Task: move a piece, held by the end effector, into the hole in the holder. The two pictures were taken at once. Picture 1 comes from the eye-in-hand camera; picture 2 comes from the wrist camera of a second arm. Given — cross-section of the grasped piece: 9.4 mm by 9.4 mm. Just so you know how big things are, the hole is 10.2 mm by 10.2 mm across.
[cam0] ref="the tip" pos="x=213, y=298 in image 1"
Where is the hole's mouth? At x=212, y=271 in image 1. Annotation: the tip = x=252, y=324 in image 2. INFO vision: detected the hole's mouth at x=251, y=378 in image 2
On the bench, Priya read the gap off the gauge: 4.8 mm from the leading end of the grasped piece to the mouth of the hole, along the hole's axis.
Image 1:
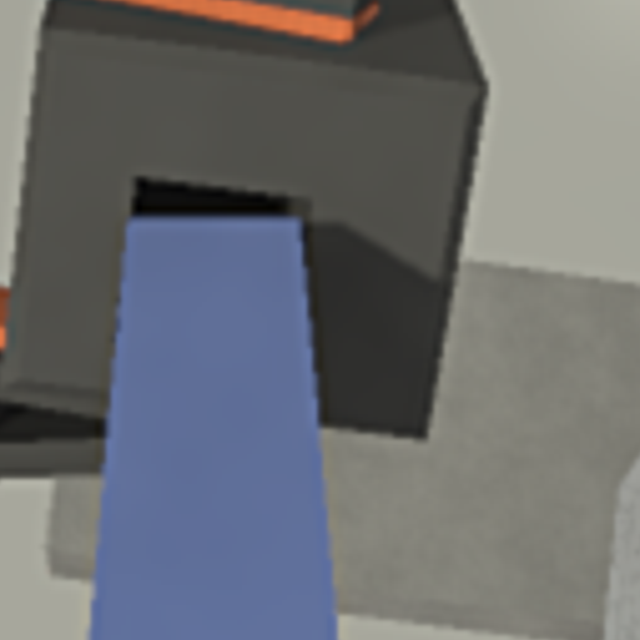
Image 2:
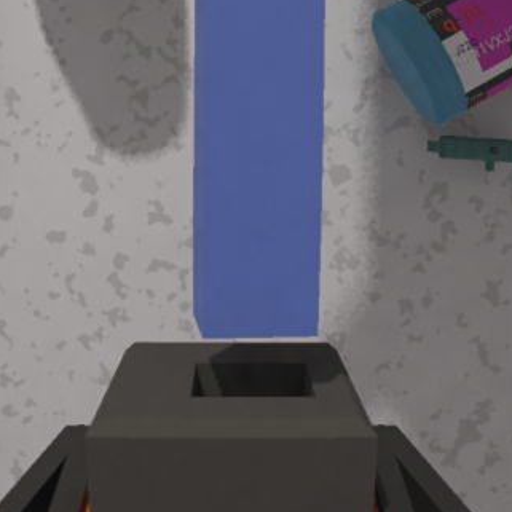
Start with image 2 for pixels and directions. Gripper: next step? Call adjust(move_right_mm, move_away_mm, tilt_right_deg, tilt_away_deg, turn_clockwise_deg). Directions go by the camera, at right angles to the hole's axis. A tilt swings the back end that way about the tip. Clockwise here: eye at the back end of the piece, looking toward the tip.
adjust(0.0, 0.0, -1, 0, 7)

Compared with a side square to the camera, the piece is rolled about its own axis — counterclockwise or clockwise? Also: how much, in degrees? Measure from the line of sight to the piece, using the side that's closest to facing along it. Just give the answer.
9° counterclockwise
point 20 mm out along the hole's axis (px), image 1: x=211, y=398
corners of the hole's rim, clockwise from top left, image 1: x=134, y=176, x=313, y=198, x=288, y=364, x=113, y=343
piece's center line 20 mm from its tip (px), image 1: x=213, y=437
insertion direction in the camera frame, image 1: [0.01, -0.46, 0.89]
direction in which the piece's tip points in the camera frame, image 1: [0.01, -0.47, 0.88]
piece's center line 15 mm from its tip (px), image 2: x=254, y=148
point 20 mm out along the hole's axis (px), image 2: x=253, y=145
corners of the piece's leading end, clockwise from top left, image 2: x=193, y=314, x=294, y=312, x=318, y=336, x=202, y=339
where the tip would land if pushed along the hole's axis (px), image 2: x=251, y=378
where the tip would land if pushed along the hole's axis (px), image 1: x=213, y=271
